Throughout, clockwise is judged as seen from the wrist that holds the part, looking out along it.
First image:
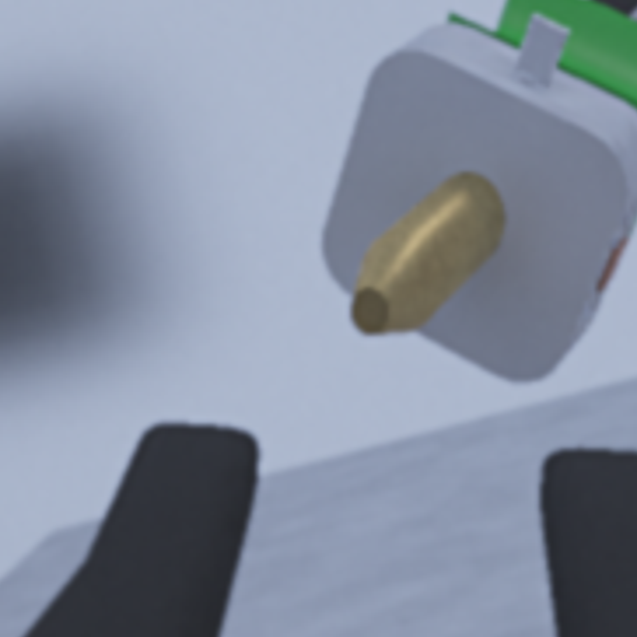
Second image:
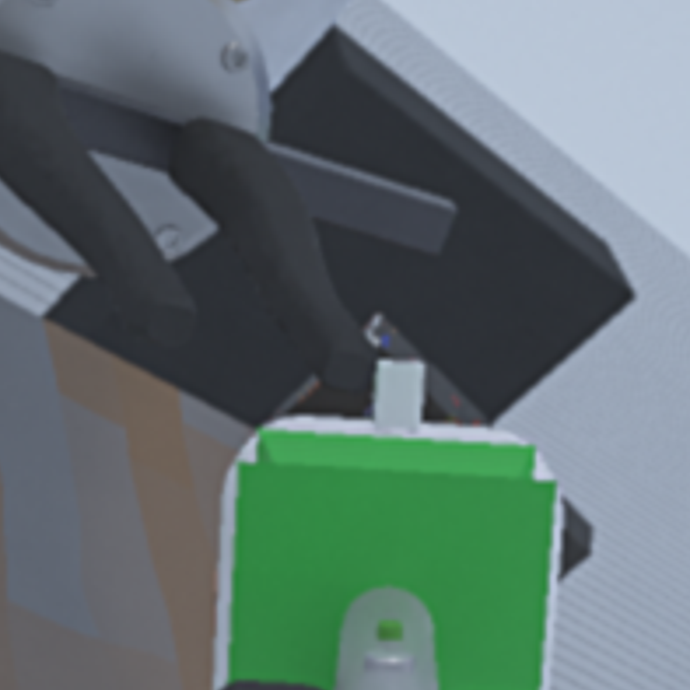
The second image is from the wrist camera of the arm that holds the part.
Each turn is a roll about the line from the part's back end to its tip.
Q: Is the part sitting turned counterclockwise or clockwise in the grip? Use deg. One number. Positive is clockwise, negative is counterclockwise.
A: 0
